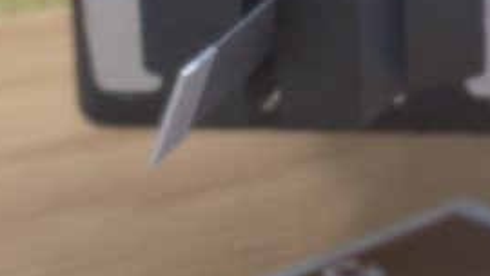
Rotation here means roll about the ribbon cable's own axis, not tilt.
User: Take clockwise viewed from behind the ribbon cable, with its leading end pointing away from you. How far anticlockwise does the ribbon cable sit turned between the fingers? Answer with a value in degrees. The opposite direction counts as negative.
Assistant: 23

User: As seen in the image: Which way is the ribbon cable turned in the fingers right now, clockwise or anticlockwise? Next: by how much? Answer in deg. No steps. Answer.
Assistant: 23° clockwise

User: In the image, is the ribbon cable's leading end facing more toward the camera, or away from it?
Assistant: Toward

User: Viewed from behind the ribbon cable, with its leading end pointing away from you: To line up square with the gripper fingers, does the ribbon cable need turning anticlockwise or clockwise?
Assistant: Clockwise

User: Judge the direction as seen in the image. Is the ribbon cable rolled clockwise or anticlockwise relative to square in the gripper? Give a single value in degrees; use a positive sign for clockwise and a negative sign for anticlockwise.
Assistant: 23
